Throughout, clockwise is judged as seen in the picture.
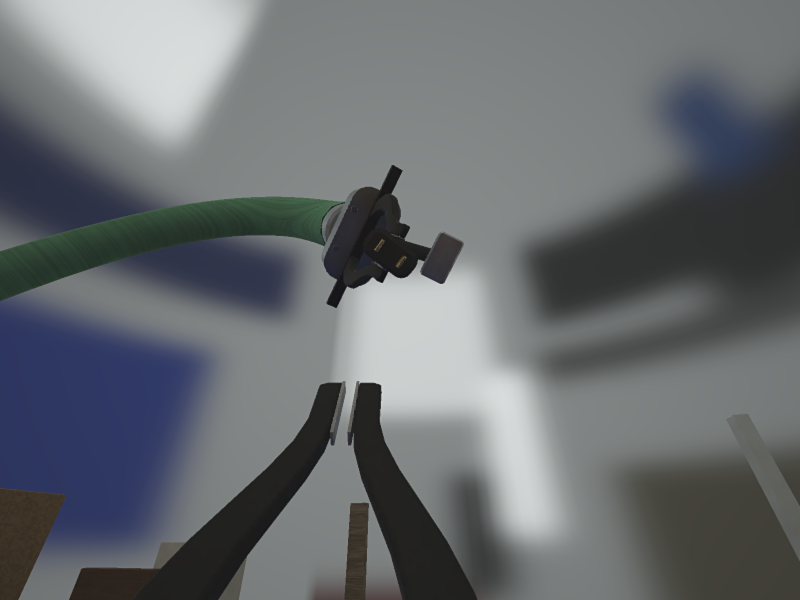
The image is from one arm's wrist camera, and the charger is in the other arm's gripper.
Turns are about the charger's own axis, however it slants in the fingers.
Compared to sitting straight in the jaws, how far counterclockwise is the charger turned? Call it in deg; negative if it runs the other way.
-11
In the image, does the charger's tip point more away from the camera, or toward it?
Toward
